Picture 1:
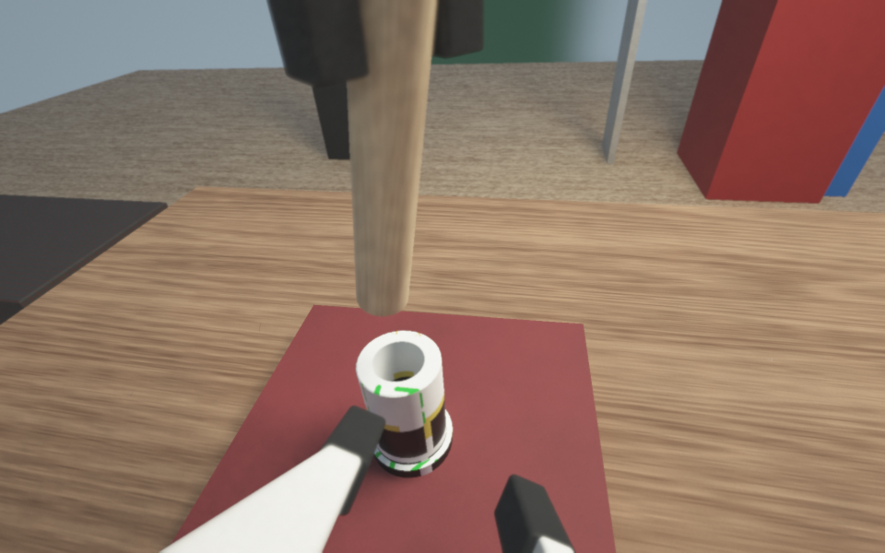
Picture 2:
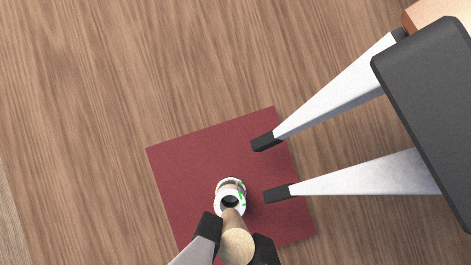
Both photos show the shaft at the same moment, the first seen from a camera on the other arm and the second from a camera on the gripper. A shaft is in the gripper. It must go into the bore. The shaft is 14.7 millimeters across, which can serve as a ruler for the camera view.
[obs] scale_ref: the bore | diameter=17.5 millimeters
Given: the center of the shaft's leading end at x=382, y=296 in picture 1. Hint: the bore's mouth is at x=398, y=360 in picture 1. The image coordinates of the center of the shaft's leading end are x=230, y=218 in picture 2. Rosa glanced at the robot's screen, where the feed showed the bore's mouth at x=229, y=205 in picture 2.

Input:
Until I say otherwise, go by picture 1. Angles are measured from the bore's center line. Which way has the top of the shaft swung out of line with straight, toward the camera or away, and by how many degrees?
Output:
Toward the camera, 10°
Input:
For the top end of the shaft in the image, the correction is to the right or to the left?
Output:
left
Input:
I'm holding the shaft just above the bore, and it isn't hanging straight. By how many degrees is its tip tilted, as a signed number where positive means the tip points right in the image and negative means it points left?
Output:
-8°
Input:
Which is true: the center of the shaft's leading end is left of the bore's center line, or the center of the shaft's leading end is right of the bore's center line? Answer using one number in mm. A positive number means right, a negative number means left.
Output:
-1.3
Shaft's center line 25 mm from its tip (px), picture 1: x=384, y=228
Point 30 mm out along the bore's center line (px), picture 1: x=386, y=290
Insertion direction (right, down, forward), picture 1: [0.05, 0.79, 0.61]
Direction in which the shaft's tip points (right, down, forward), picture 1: [-0.12, 0.69, 0.72]
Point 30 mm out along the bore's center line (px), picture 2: x=228, y=218
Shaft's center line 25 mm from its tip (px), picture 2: x=231, y=223
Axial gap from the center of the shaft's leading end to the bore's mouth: 28.7 mm
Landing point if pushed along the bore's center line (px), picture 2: x=231, y=205
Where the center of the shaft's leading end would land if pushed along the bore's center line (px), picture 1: x=394, y=362
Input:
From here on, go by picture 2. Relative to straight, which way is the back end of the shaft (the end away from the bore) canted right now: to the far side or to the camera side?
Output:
Camera side
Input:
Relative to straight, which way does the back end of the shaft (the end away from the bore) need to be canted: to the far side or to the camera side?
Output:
Far side
